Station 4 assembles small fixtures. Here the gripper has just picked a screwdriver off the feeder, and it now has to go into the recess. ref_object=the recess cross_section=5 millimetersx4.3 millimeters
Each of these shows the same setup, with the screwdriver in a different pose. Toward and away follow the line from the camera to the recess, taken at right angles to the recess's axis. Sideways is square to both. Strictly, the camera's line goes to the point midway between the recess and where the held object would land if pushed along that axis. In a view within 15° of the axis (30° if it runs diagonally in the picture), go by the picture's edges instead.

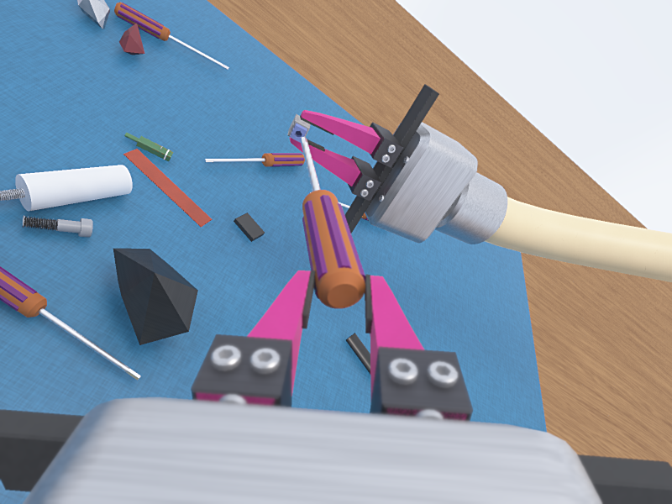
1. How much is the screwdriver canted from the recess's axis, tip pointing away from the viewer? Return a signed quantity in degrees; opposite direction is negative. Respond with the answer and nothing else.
-3
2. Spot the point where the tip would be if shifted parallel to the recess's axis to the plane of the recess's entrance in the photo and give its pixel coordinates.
(304, 131)

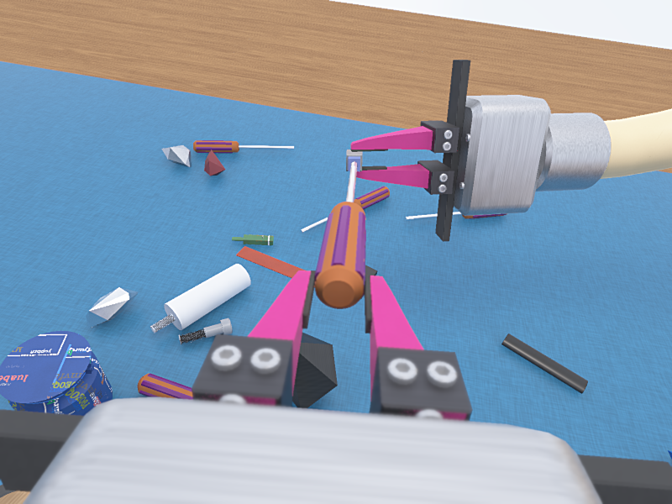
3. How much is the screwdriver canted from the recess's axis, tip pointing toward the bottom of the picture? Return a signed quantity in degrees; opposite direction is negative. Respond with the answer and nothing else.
-3
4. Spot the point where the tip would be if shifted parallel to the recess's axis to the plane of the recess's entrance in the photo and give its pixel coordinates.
(354, 159)

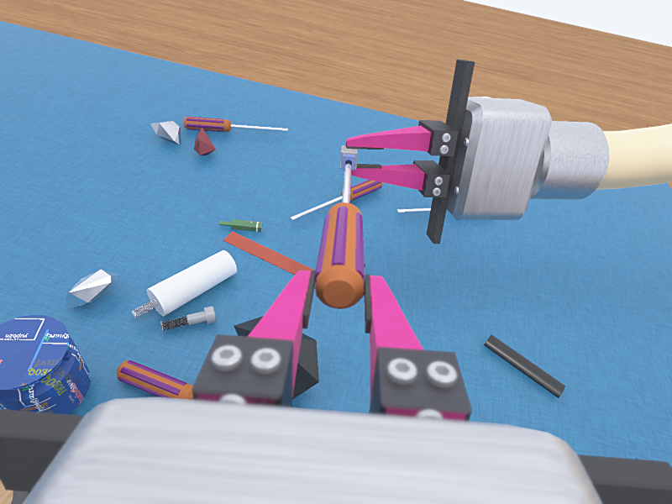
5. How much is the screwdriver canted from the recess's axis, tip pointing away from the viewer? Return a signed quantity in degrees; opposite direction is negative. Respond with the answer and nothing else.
0
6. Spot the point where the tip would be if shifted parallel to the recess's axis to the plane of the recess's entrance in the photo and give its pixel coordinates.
(348, 163)

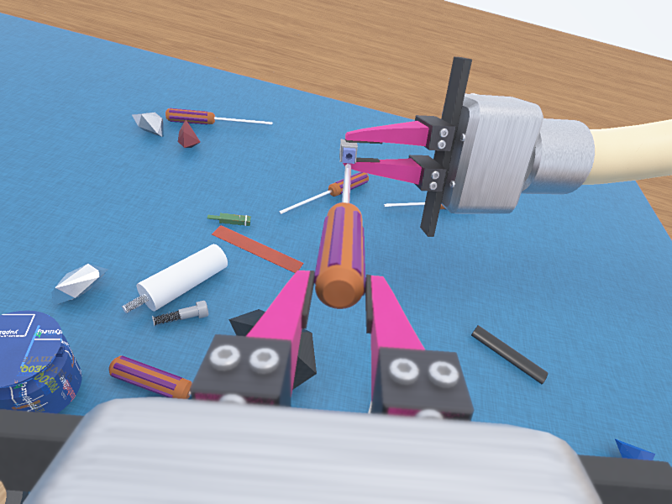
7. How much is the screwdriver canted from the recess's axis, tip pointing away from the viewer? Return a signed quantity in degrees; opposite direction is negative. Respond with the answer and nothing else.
1
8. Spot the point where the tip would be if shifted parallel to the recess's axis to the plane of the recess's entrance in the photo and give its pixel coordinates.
(347, 160)

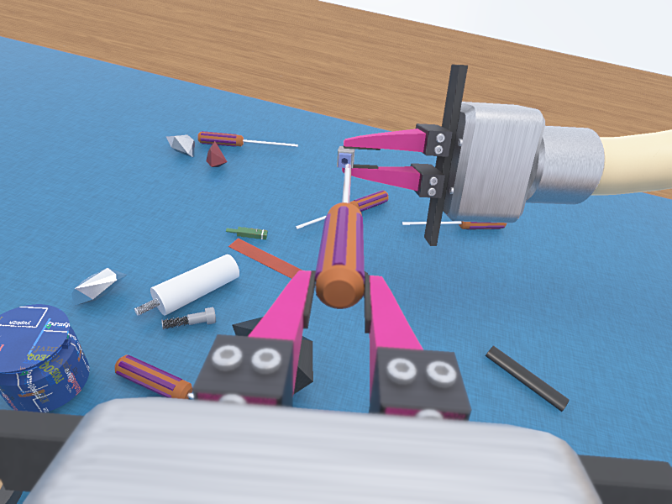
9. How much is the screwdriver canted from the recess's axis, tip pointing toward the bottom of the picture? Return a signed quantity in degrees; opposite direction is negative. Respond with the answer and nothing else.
-4
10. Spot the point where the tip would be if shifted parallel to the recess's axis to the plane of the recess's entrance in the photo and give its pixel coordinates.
(349, 161)

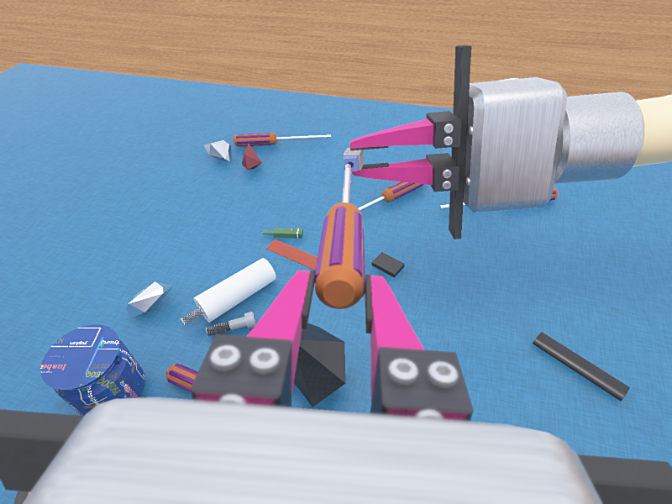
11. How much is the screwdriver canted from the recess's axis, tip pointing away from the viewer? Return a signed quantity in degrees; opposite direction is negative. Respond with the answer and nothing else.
4
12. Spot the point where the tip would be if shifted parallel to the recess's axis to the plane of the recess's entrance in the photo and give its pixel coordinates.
(350, 162)
